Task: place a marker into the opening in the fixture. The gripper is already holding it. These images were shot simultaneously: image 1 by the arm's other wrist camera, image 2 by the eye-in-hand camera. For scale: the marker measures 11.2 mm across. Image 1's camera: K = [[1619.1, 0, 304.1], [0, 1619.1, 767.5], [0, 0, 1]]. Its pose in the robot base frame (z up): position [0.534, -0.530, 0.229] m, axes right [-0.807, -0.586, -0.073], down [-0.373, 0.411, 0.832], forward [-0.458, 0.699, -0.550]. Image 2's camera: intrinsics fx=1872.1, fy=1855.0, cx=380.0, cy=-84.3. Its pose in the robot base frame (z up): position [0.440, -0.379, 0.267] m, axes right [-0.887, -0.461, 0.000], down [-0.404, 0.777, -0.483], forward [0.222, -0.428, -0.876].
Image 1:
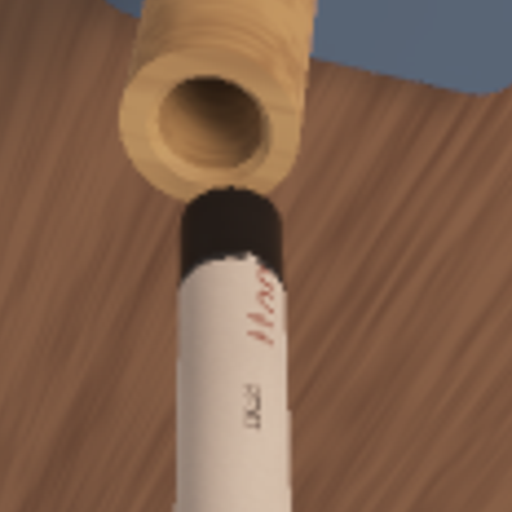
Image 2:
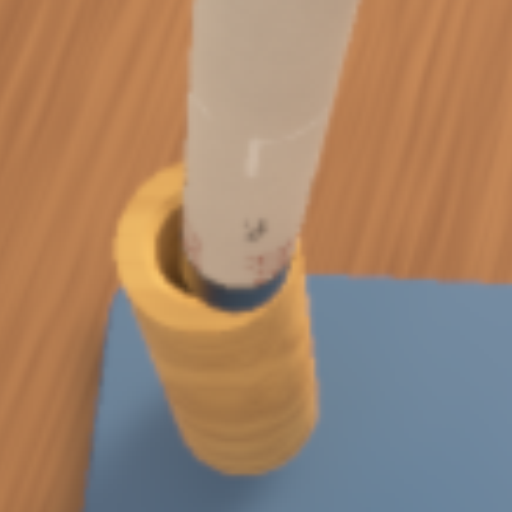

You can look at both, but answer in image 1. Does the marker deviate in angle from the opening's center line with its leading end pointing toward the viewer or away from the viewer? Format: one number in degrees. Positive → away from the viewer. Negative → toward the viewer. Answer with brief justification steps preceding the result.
Leading end at [231, 221]
30 mm back along its center line: [232, 433]
If it were straight, that would be at [201, 417]
The difference has a component of 11.5 px away from the viewer
At about 7.23 px/mm, that's 11.5 / 7.23 = 1.6 mm
Its rear end leans asin(1.6 / 30) = 3° that way, so its leading end points toward the viewer
Final answer: -3
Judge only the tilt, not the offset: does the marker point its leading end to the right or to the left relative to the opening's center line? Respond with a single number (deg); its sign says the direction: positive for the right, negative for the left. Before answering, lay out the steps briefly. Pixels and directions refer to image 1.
Leading end at [231, 221]
30 mm back along its center line: [232, 433]
If it were straight, that would be at [201, 417]
The difference has a component of 33.5 px to the right
At about 10.1 px/mm, that's 33.5 / 10.1 = 3.3 mm
Its rear end leans asin(3.3 / 30) = 6° that way, so its leading end points to the left
Final answer: -6
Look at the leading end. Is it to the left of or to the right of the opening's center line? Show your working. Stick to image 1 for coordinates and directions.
Leading end at [231, 221], opening at [209, 131]
Gap along the axis ≈ 8.2 mm
Pushed straight in, it lands at [238, 173]
Its miss has a component of 35.2 px to the right
Scale that way ≈ 9.11 px/mm
Offset = 35.2 / 9.11 = 3.9 mm
Final answer: right
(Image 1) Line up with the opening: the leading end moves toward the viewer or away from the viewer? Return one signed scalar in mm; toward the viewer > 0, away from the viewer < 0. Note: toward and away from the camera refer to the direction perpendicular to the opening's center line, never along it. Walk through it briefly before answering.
Image 1: leading end at [231, 221], opening at [209, 131]
Image 2: leading end at [235, 261], opening at [207, 243]
Let g be the gap along the axis, d the offset away from image 1's camera, and s the offset to the right in image 1
s ≈ 3.9 mm
In image 1 it looks 8.5 mm out along the axis: 0.59 g + 0.81 d - 0.01 s = 8.5
In image 2 it looks -2.5 mm out along the axis: 0.33 g - 0.9 d - 0.28 s = -2.5
Solving: g = 8.2 mm, d = 4.6 mm
Final answer: +4.6
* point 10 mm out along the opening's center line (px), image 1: [199, 189]
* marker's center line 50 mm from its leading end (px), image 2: [260, 95]
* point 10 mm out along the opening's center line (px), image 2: [199, 211]
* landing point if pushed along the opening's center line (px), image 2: [240, 286]
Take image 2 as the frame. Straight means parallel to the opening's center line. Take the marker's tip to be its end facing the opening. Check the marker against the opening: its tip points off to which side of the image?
Left
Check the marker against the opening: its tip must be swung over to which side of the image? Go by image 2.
Right
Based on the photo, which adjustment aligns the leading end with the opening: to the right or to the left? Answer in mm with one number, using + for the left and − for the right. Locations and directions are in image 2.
+2.4
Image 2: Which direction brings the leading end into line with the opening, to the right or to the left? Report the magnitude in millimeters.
left, 2.4 mm
